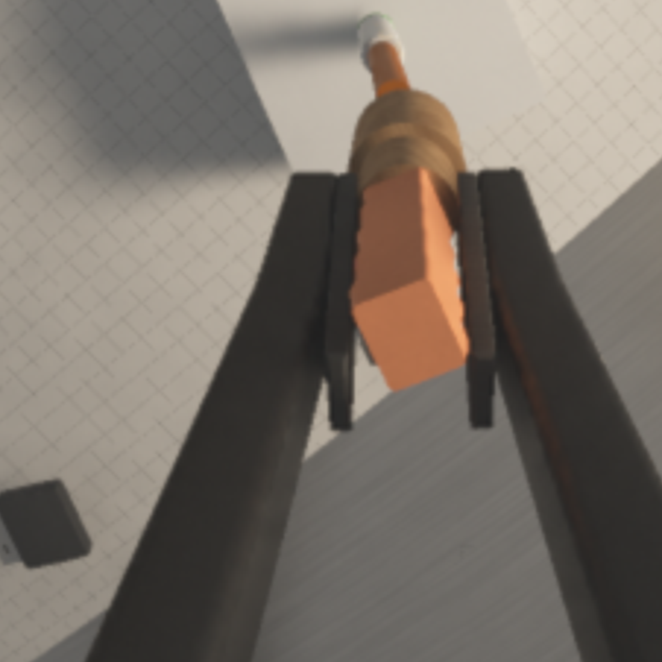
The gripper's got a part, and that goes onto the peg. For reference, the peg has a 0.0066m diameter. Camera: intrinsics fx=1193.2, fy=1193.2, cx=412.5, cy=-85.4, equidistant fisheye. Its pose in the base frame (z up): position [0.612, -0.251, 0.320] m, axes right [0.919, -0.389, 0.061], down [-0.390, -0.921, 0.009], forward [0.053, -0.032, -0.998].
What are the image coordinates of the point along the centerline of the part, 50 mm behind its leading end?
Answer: (408, 251)

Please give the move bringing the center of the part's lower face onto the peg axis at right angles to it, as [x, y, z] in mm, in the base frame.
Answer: [-0.1, -1.6, 0.0]

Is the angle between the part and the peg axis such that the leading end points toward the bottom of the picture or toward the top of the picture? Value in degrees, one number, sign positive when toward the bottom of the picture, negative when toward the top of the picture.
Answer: -1

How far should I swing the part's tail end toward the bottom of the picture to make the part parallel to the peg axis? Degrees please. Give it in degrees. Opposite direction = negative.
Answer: -1

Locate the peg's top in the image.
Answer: (395, 98)

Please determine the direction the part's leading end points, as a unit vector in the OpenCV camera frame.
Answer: [-0.01, -0.03, 1.00]

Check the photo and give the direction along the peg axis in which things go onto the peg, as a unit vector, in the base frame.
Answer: [0.00, 0.00, -1.00]

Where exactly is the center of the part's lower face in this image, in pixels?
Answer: (406, 140)

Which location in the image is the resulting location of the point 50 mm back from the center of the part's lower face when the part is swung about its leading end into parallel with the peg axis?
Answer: (435, 242)

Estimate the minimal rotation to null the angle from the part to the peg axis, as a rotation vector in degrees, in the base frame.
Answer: [0, 3, 0]

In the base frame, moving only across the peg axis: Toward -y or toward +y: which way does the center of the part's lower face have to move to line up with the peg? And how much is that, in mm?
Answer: -y, 1.6 mm

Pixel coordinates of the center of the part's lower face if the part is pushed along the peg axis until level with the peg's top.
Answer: (392, 90)

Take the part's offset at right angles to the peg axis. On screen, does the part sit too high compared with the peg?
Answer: Yes

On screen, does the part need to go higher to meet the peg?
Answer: No

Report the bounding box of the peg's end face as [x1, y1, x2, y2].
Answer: [375, 79, 414, 117]

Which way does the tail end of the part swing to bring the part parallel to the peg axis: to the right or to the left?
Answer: Right

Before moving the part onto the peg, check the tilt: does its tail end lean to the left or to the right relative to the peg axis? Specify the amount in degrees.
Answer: Left, 3°

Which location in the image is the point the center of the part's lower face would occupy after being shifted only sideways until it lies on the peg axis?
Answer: (410, 150)

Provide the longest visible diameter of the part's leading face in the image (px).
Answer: 106 px

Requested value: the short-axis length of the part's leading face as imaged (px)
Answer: 102 px

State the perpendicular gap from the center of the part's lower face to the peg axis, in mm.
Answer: 1.6 mm
